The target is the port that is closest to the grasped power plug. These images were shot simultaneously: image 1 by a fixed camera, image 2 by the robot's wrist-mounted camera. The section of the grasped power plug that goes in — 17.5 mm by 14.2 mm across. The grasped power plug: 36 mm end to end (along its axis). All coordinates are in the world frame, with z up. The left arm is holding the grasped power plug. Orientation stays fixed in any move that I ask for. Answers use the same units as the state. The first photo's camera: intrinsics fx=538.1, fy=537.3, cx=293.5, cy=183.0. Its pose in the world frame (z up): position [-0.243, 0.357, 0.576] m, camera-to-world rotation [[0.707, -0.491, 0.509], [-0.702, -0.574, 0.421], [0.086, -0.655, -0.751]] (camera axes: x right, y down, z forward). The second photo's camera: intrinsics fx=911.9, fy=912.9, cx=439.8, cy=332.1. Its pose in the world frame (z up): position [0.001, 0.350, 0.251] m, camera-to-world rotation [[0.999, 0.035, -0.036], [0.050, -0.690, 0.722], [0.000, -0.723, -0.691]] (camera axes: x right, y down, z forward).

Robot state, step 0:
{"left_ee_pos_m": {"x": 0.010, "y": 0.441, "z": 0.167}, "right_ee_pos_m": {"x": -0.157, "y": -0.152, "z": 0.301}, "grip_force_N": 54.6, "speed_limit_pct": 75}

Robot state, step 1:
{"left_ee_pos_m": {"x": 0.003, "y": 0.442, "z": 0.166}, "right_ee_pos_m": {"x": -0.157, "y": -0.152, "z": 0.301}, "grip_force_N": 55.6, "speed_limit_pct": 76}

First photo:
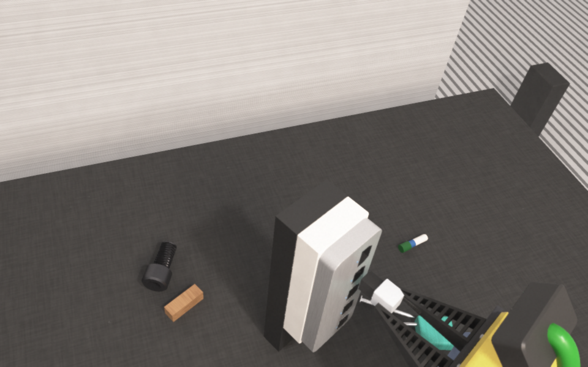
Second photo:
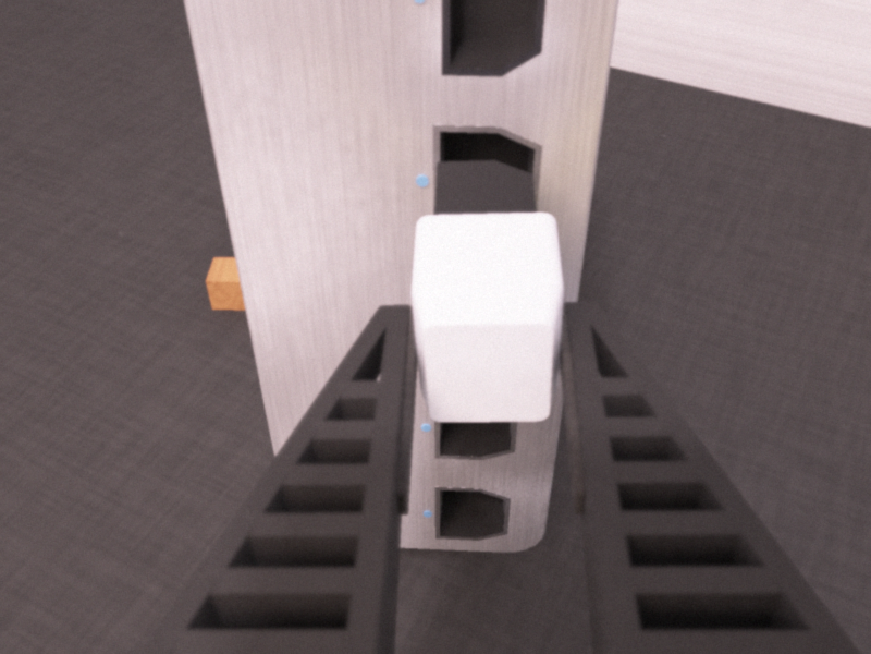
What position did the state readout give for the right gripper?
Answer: {"x": -0.157, "y": -0.152, "z": 0.301}

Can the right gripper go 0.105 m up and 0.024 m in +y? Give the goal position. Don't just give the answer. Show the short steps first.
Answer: Now at {"x": -0.157, "y": -0.152, "z": 0.301}
Move by {"x": 0.000, "y": 0.024, "z": 0.105}
x: -0.157 + 0.000 = -0.157
y: -0.152 + 0.024 = -0.128
z: 0.301 + 0.105 = 0.406
So: {"x": -0.157, "y": -0.128, "z": 0.406}

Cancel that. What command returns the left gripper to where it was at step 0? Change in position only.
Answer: {"x": 0.007, "y": -0.001, "z": 0.001}
